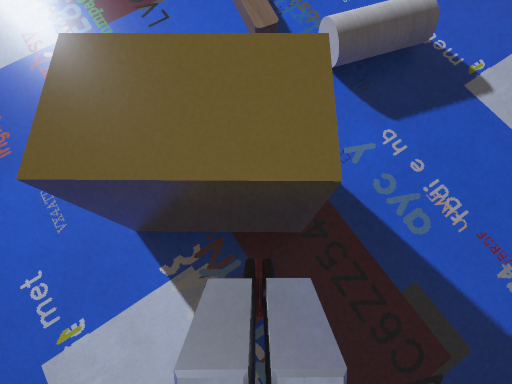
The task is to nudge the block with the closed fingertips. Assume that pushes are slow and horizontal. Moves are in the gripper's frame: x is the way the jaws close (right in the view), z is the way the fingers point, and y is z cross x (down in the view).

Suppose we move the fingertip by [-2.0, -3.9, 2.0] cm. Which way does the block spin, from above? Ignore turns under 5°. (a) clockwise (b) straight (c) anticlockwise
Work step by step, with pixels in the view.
The push goes from [259, 275] to [218, 187].
In the view, it goes mostly up.
The center of mass is at [208, 156].
The push's line passes through the center of mass.
Pushing up, through the center of mass, slides it with almost no turn.
Answer: b
